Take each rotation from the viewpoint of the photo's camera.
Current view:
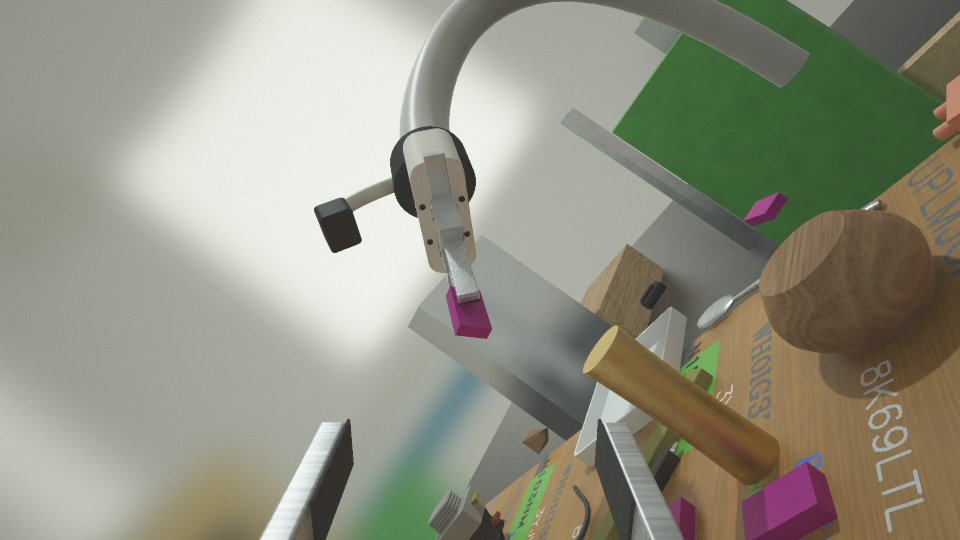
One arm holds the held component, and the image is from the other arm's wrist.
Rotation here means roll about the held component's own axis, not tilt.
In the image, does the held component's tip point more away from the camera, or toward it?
Toward
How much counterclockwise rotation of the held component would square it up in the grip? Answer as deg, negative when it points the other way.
28
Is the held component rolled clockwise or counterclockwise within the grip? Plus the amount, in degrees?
28 degrees clockwise
